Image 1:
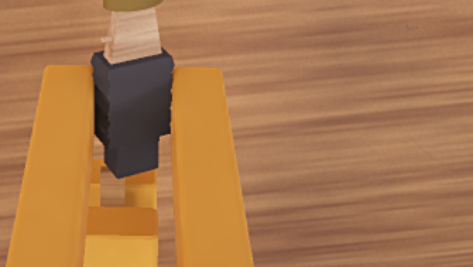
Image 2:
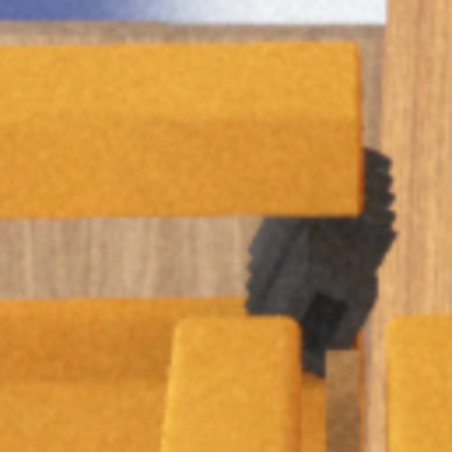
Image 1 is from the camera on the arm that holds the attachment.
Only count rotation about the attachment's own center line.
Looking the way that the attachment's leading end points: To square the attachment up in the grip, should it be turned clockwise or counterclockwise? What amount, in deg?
27 degrees clockwise

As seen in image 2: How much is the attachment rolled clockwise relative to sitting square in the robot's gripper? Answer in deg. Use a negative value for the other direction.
27

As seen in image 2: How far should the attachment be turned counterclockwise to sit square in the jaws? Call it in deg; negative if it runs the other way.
27

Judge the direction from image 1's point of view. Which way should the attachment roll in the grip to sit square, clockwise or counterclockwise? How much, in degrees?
27 degrees clockwise

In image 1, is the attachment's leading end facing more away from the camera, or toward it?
Away
